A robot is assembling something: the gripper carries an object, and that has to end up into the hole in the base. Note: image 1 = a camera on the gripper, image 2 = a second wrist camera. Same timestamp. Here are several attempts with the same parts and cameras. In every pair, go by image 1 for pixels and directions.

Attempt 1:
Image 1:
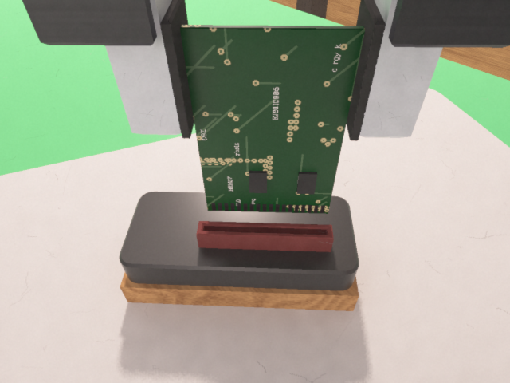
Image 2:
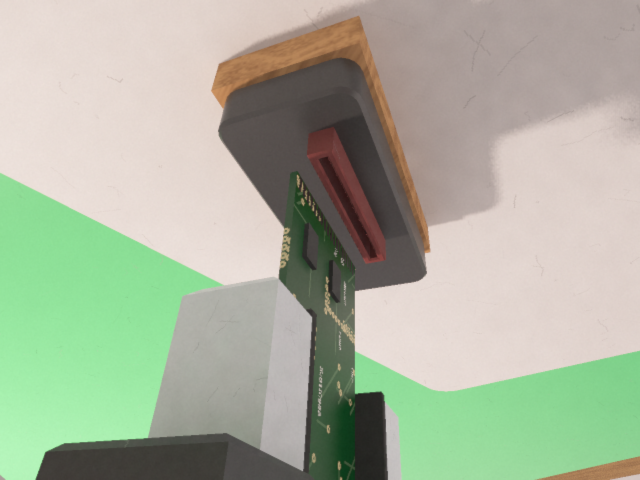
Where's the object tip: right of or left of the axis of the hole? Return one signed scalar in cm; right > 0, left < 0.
0.08
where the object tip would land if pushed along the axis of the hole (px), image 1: (267, 214)
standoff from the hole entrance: 0.19 cm

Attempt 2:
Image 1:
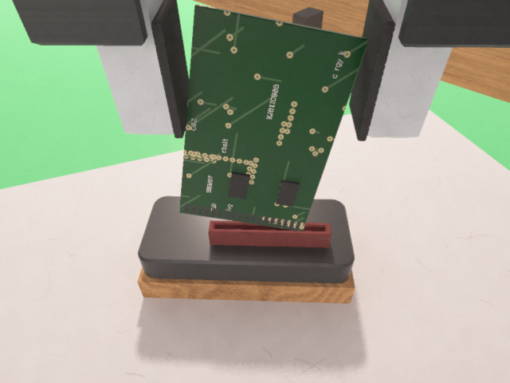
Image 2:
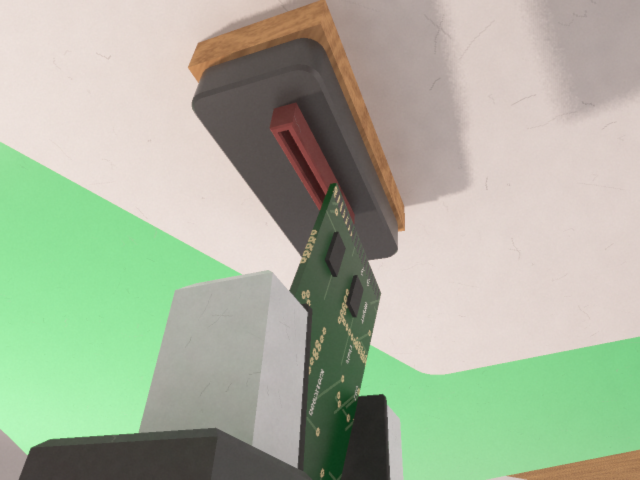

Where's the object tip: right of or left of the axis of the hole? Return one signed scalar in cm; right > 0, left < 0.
-0.90
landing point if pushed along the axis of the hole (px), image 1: (243, 246)
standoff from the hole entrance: 1.27 cm
